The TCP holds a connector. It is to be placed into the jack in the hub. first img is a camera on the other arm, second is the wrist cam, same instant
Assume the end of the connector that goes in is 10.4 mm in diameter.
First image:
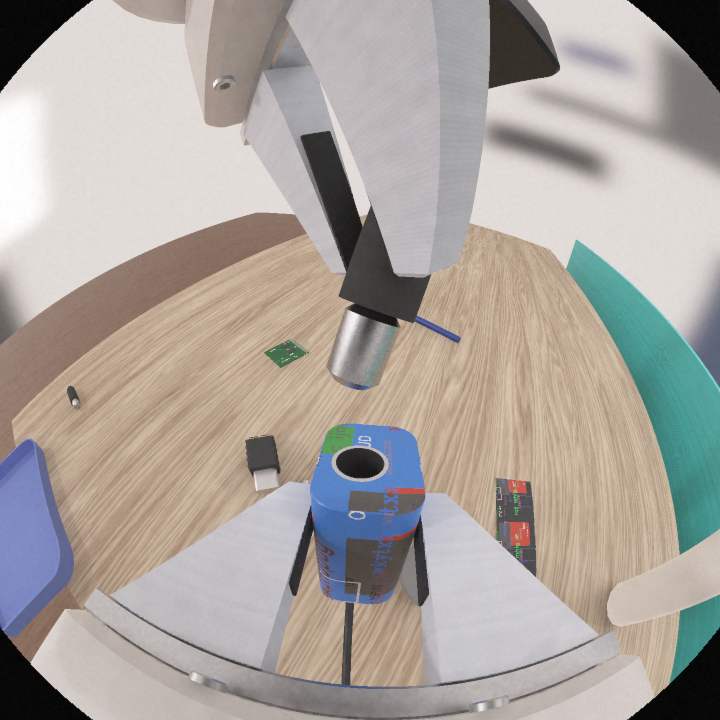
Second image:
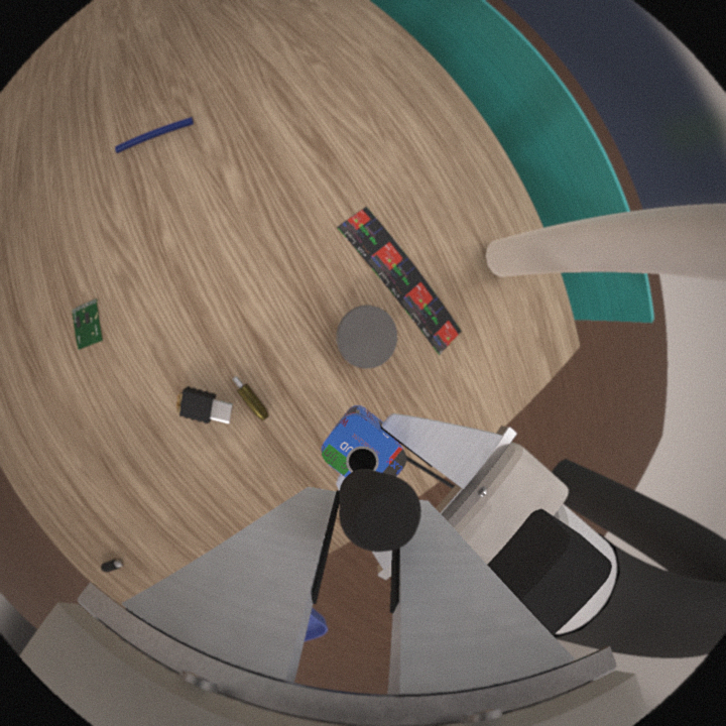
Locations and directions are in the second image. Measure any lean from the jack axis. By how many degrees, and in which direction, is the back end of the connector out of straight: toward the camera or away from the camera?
16.2°, toward the camera
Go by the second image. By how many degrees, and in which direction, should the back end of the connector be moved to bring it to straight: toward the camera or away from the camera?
16.2°, away from the camera
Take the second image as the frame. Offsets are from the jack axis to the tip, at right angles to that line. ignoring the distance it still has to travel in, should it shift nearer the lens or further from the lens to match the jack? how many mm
nearer the lens, 3.3 mm
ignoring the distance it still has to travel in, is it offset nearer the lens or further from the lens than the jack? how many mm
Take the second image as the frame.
further from the lens, 3.3 mm
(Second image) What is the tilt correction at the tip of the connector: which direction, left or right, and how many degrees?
Right, 4.5°
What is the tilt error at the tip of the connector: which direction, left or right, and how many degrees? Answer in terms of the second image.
Left, 4.5°
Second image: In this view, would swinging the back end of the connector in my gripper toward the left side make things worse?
No
